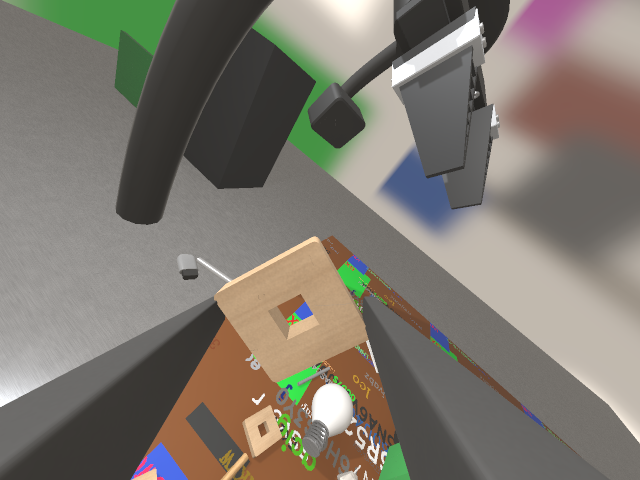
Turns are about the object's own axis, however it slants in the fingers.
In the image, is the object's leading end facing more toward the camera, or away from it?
Away
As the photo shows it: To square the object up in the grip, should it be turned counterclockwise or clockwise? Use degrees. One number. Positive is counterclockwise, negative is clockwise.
-29
